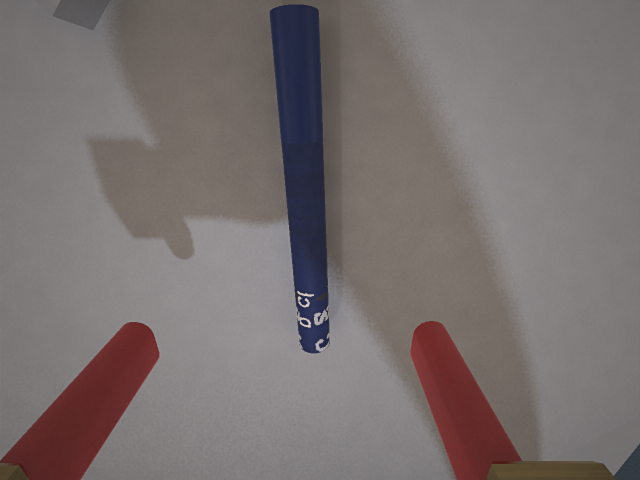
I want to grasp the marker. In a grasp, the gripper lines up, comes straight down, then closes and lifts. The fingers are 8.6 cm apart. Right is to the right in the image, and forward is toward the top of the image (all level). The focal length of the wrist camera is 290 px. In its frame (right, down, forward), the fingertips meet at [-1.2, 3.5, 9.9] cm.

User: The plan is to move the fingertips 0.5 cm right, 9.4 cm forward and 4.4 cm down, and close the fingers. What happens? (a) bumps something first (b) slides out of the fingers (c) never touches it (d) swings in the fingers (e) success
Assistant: e

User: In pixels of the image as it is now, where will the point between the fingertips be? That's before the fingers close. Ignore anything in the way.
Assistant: [298, 39]

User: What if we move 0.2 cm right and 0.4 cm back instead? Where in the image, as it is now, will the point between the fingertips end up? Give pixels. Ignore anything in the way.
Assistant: [290, 351]

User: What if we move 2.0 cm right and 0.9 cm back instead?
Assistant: [342, 362]

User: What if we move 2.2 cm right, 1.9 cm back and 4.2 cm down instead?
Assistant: [338, 309]

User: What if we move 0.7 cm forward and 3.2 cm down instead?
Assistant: [291, 275]

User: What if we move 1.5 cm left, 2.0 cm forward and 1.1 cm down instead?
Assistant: [240, 273]

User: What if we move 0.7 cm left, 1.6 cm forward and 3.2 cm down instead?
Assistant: [273, 255]
